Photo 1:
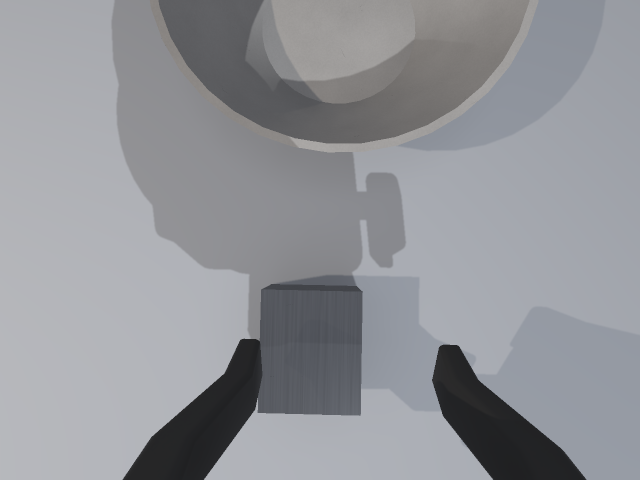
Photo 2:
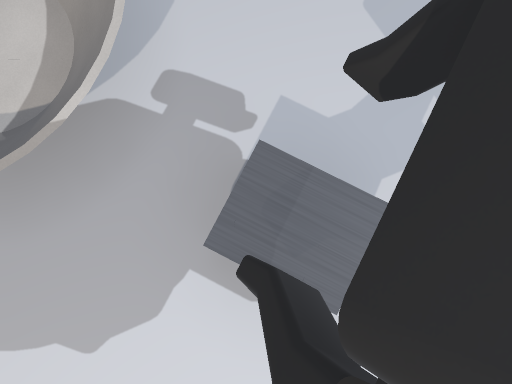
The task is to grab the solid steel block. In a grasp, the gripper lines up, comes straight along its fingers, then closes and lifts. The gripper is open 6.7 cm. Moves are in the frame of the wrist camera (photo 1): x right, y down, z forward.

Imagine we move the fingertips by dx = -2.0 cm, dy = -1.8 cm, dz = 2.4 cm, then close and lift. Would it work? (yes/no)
yes

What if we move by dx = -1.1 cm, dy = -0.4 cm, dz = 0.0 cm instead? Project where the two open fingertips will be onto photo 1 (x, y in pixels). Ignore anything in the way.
[234, 350] and [407, 355]

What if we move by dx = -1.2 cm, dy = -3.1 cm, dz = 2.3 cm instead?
[242, 272] and [393, 277]

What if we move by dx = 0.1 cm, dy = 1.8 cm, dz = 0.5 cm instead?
[266, 399] and [434, 404]
